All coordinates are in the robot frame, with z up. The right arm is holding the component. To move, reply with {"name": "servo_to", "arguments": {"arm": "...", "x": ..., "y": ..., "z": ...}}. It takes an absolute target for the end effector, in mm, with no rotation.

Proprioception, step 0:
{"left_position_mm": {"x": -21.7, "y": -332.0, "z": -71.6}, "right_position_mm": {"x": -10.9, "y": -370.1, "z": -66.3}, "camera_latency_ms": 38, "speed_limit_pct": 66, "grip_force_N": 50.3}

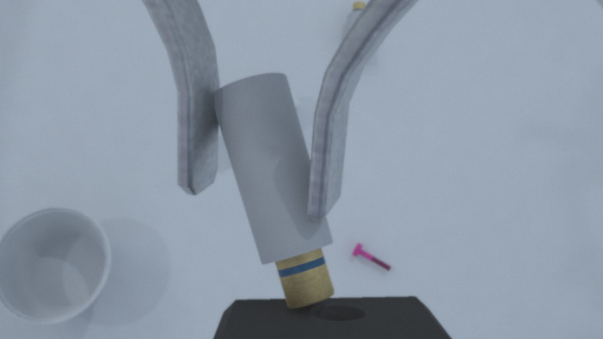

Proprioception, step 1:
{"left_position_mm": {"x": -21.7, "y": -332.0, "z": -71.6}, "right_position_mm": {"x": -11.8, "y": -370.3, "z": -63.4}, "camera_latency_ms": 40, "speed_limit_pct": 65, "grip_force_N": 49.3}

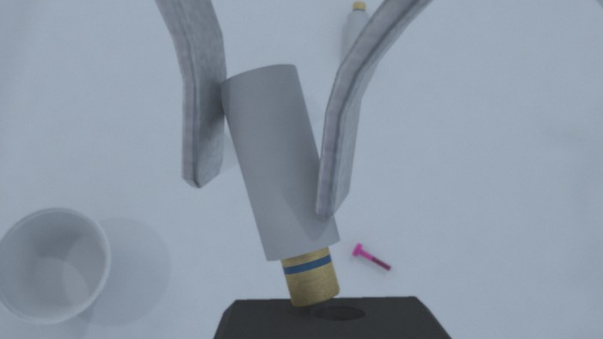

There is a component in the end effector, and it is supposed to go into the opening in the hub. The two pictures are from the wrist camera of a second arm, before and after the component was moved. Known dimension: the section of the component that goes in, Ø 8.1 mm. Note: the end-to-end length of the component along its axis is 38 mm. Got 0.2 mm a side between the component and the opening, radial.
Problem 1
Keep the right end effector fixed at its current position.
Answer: {"name": "servo_to", "arguments": {"arm": "right", "x": -11.8, "y": -370.3, "z": -63.4}}
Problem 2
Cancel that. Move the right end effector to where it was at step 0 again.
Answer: {"name": "servo_to", "arguments": {"arm": "right", "x": -10.9, "y": -370.1, "z": -66.3}}
